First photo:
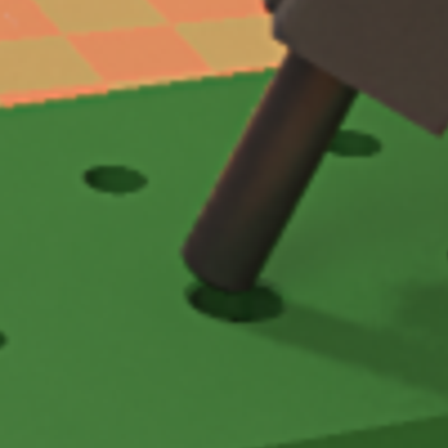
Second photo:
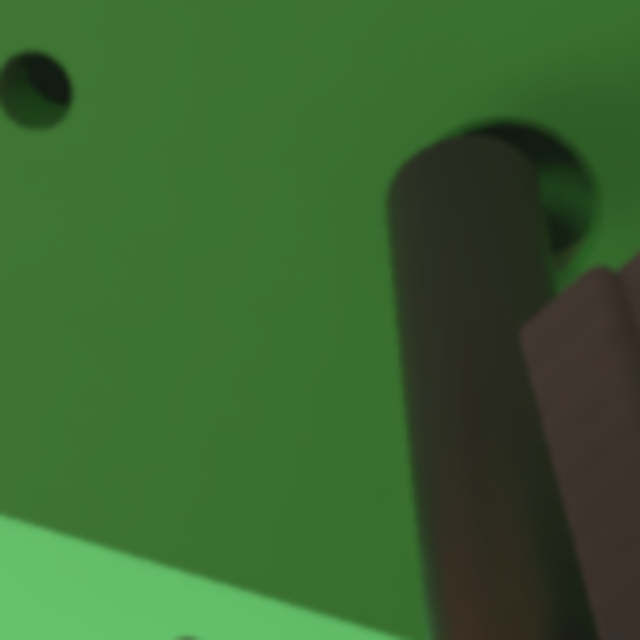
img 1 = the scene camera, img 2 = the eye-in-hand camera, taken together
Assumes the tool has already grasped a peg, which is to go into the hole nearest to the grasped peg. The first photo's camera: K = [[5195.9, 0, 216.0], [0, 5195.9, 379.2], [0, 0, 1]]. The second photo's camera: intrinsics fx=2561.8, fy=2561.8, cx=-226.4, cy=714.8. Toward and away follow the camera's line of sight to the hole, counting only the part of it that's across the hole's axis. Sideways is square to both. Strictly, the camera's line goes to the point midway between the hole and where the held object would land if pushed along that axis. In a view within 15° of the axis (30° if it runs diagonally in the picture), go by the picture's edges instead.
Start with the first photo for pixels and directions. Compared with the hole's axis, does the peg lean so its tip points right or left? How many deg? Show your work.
Tip at [213, 273]
20 mm back along its center line: [292, 127]
If it were straight, that would be at [227, 111]
The difference has a component of 66.2 px right
At about 9.12 px/mm, that's 66.2 / 9.12 = 7.3 mm
Its back end leans asin(7.3 / 20) = 21° that way, so its tip points left
So: left, 21°
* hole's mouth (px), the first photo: [237, 297]
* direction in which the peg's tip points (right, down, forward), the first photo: [-0.43, 0.79, 0.43]
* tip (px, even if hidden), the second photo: [460, 192]
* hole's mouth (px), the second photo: [502, 210]
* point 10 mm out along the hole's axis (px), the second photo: [469, 267]
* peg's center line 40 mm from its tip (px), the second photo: [519, 627]
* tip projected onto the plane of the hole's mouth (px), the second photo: [469, 178]
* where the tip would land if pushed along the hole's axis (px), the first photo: [211, 294]

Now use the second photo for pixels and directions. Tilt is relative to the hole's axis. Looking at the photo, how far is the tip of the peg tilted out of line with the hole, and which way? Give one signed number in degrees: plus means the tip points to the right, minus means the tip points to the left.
-21°

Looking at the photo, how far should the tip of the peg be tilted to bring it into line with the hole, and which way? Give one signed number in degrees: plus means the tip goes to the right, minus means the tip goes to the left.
21°
